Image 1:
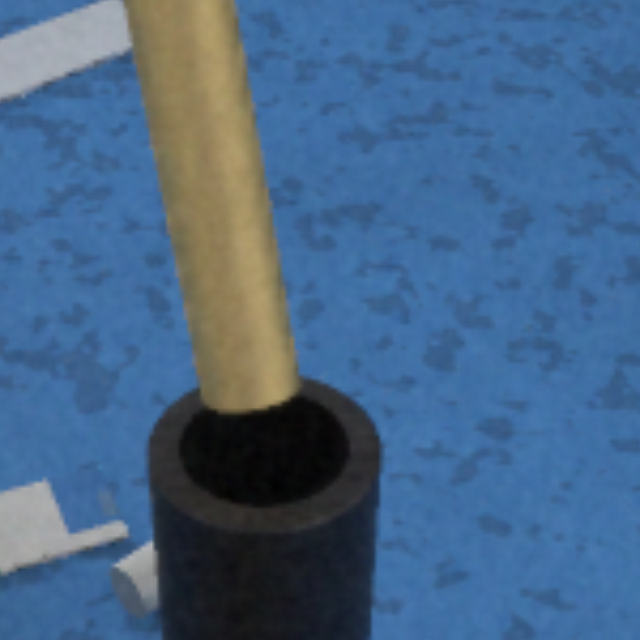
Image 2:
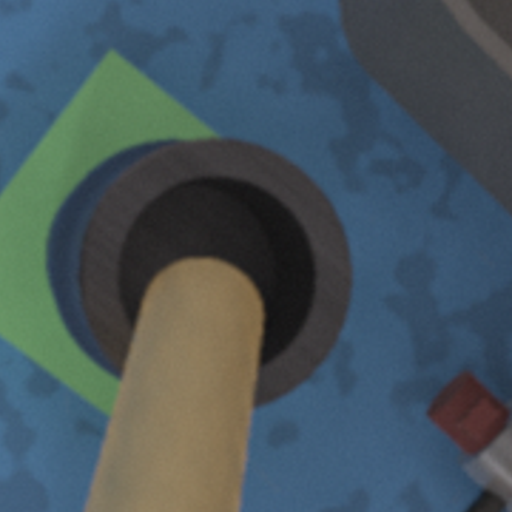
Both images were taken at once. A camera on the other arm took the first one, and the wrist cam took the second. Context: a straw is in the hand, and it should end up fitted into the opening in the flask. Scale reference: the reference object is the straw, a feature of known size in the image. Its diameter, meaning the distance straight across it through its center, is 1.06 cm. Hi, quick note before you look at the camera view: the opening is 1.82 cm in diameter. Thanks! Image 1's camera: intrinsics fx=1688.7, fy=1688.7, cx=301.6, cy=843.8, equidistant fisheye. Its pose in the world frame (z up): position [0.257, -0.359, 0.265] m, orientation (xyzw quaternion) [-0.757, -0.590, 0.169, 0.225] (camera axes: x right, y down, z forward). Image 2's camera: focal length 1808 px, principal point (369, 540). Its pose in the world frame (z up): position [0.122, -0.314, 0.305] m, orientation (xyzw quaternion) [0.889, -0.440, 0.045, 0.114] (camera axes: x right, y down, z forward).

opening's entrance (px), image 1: (264, 446)
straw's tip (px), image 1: (251, 391)
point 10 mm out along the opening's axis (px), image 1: (263, 376)
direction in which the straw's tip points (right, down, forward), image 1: [0.15, 0.78, 0.60]
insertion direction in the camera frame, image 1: [-0.01, 0.54, 0.84]
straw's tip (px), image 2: (202, 314)
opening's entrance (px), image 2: (217, 277)
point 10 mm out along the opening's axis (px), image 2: (229, 280)
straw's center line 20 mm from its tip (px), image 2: (183, 409)
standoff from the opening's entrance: 4.9 mm
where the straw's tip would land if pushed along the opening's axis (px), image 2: (198, 312)
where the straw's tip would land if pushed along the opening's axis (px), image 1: (252, 424)
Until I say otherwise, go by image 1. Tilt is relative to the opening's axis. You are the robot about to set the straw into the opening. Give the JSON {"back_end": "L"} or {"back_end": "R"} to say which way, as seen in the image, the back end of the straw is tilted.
{"back_end": "L"}
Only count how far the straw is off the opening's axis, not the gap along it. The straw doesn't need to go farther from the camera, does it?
No, it doesn't.
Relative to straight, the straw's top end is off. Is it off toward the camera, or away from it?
away
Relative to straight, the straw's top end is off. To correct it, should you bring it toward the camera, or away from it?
toward
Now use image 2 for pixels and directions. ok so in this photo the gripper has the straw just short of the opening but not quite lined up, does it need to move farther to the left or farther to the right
farther to the right
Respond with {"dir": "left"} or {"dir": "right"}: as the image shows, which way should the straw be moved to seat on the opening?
{"dir": "right"}
